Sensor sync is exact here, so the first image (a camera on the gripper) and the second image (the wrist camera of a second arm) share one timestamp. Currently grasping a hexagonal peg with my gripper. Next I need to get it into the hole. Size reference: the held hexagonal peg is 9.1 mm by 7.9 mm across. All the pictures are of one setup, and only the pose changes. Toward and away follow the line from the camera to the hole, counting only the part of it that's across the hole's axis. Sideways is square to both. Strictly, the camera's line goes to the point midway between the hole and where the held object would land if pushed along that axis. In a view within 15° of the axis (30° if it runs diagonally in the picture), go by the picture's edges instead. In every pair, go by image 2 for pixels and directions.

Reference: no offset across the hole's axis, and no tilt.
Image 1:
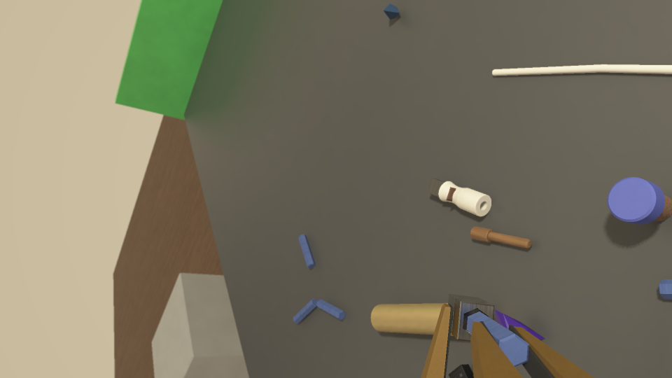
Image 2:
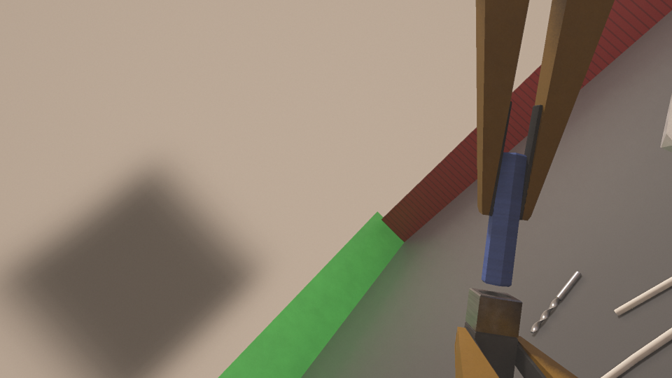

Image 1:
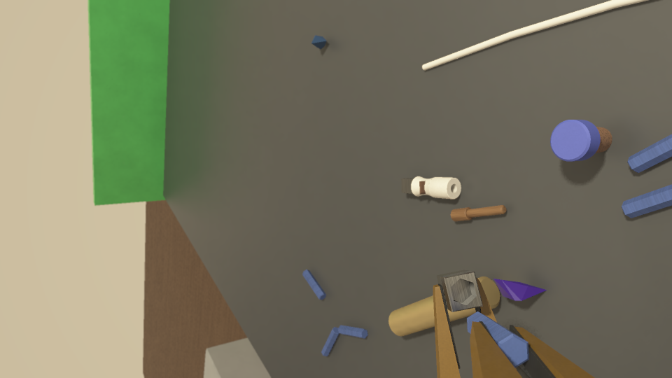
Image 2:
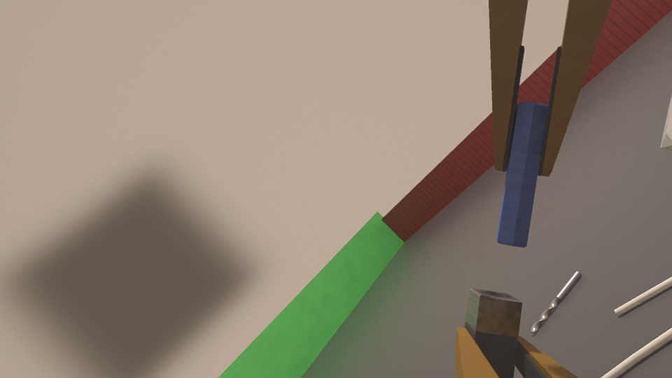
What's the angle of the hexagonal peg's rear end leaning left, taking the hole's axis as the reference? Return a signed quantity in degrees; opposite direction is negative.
-2
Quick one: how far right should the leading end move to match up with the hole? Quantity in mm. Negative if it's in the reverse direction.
-2.8
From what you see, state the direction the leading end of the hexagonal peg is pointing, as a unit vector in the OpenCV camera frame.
[-0.15, 0.99, 0.01]

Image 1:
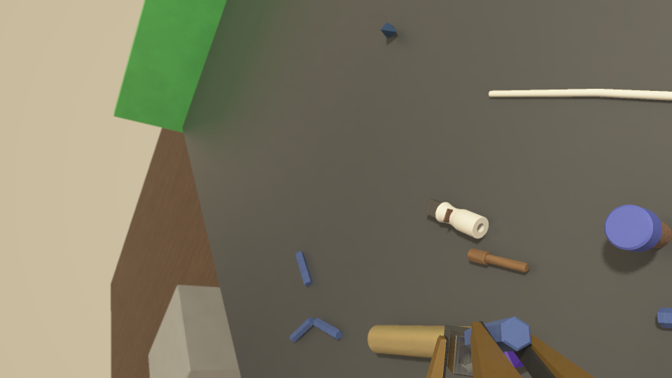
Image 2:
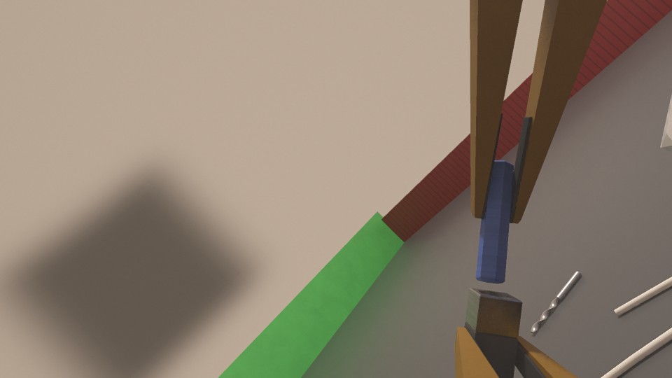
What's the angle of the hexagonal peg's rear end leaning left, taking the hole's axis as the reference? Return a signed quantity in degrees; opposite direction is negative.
2
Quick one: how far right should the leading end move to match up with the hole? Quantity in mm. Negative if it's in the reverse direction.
1.9
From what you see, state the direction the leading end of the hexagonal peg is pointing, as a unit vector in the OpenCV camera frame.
[-0.17, 0.95, -0.26]

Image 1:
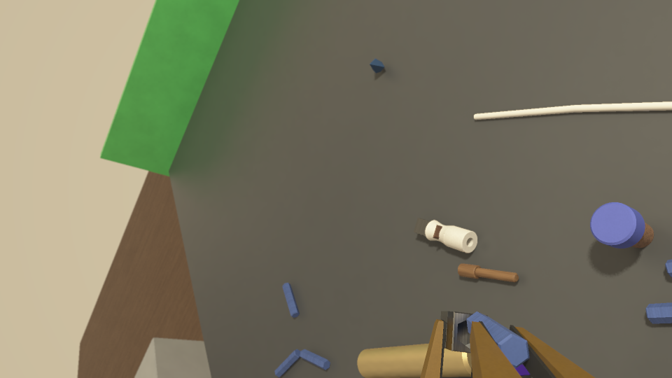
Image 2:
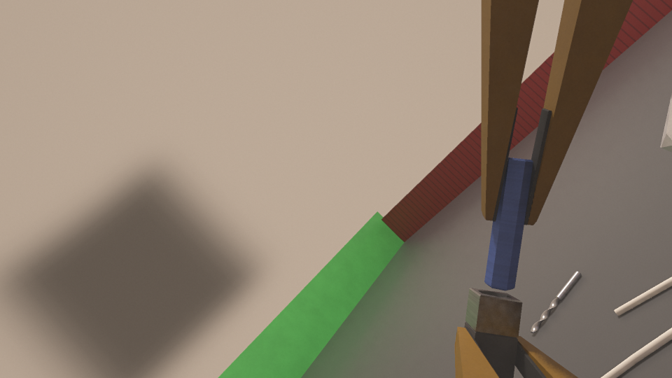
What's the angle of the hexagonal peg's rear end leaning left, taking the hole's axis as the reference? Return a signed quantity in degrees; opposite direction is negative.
-1
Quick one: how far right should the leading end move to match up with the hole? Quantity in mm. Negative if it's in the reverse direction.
-1.0
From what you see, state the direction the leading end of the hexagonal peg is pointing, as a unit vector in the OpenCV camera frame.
[-0.10, 0.99, 0.11]

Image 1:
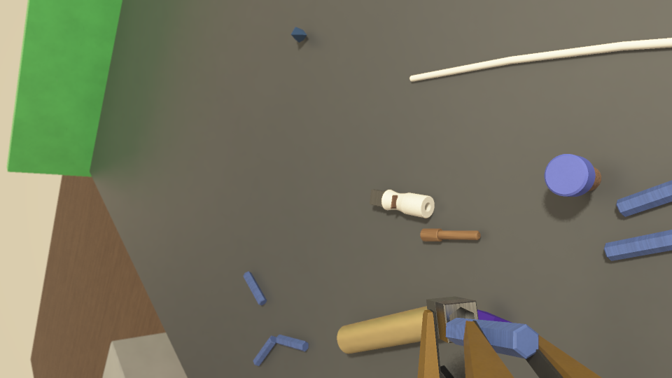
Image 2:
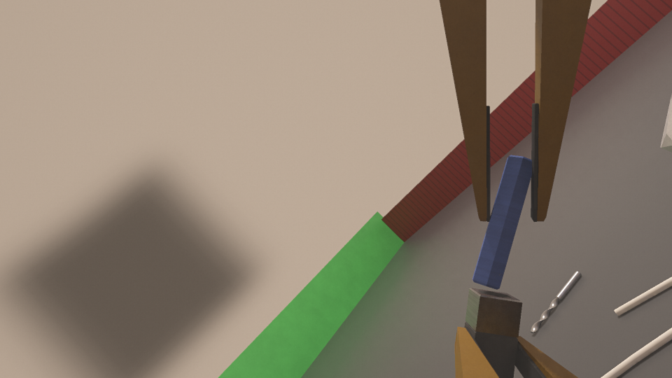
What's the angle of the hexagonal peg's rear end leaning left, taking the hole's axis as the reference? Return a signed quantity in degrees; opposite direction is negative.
-8
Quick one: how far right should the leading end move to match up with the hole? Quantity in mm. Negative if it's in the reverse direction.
3.0
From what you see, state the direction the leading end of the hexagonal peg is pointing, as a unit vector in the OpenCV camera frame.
[-0.30, 0.95, -0.08]

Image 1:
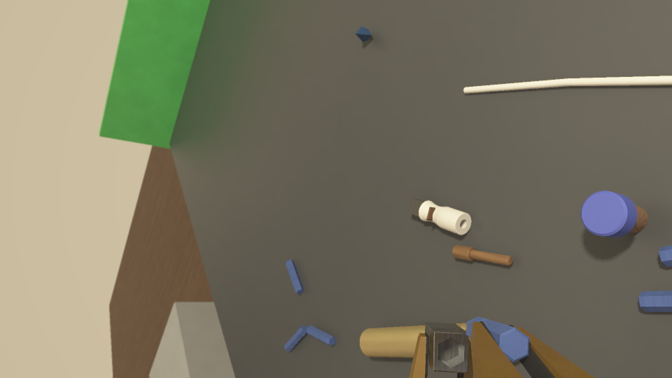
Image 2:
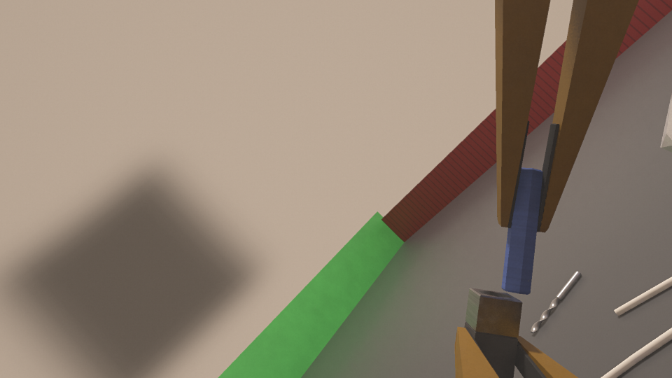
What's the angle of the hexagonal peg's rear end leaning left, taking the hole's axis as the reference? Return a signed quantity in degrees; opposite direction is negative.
1
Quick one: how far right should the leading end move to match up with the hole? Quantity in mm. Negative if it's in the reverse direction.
-6.0
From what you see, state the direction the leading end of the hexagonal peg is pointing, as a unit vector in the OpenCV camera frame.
[-0.14, 0.99, -0.09]
